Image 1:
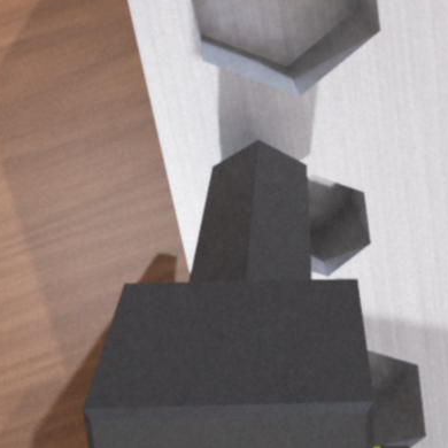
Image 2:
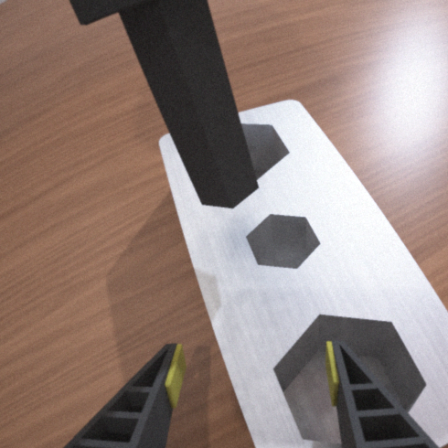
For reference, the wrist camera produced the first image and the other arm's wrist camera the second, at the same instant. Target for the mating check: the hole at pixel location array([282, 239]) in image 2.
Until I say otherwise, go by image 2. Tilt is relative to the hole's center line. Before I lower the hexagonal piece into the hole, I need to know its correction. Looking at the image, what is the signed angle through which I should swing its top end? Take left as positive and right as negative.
-6°
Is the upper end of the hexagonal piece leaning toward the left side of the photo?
Yes
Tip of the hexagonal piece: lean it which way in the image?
Left
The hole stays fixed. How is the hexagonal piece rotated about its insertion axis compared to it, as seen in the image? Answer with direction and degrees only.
clockwise 7 degrees
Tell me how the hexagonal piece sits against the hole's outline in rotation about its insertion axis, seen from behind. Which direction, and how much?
Clockwise, 7 degrees
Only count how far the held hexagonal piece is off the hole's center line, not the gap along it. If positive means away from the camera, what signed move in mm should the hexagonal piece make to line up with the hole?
-15.6 mm
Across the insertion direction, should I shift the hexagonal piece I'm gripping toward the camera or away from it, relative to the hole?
I should shift it toward the camera.
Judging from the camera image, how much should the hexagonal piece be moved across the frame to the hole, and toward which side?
17.1 mm toward the right
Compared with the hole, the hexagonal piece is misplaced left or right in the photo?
Left
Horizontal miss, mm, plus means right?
-17.1 mm
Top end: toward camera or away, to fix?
away
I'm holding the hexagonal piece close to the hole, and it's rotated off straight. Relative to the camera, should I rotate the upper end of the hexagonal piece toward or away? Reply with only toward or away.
away
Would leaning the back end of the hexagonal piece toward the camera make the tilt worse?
Yes
